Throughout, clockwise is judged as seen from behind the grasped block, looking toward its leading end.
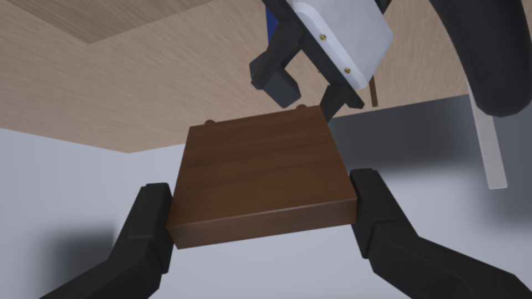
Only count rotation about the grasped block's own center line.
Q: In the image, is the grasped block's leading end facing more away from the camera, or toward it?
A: away

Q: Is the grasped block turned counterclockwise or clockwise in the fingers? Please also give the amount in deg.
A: counterclockwise, 7°
